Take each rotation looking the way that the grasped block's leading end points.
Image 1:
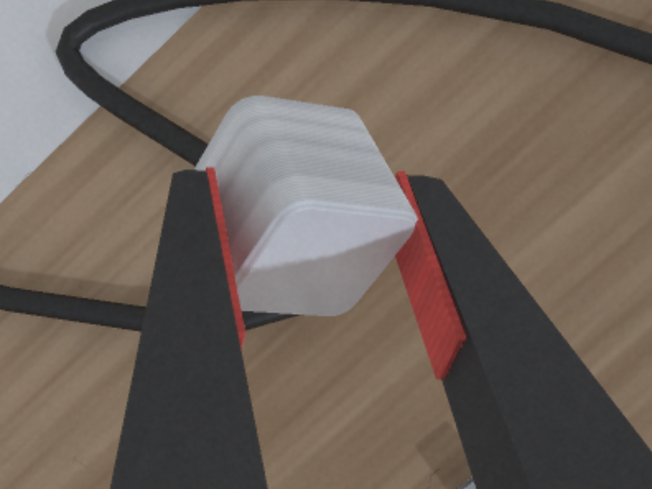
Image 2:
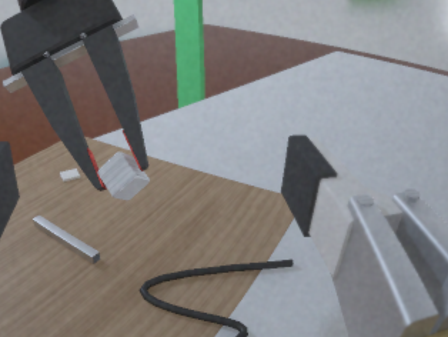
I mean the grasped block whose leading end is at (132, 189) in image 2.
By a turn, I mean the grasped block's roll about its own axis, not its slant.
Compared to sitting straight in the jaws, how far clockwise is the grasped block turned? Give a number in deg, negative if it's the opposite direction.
16
